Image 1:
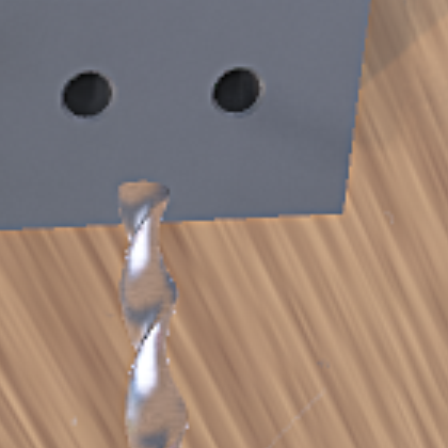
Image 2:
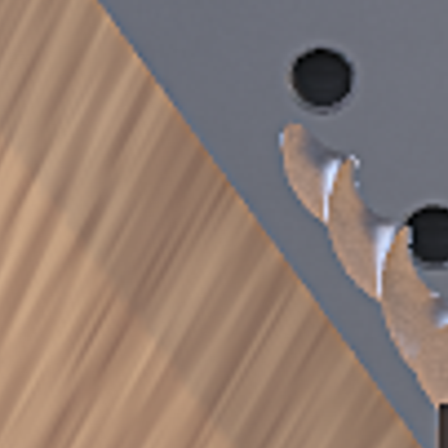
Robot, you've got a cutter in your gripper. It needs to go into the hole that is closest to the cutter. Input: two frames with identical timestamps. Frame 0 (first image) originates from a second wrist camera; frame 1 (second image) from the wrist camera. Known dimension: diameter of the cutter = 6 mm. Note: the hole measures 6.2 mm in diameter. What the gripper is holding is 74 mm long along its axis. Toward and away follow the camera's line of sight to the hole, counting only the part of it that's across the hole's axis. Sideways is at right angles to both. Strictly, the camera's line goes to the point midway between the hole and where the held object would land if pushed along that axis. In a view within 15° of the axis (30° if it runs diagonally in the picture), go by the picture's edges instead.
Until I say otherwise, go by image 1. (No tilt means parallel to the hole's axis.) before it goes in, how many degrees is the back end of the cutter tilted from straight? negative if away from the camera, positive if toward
-9°

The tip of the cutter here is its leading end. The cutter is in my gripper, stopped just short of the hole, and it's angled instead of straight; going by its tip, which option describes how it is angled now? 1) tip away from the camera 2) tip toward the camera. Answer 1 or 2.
2

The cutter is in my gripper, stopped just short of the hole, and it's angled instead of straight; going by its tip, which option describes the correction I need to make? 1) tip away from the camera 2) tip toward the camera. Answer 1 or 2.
1

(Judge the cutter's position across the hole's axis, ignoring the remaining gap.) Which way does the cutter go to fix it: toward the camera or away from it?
Toward the camera, 1.5 mm.

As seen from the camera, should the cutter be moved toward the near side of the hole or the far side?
near

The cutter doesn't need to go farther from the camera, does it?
No, it doesn't.

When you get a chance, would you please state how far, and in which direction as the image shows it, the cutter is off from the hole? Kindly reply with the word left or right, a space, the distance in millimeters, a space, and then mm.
right 0.8 mm

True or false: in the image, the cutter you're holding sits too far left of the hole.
False

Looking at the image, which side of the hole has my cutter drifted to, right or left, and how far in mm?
Right, 0.8 mm

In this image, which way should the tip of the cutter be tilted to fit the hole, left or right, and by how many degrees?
Left, 16 degrees
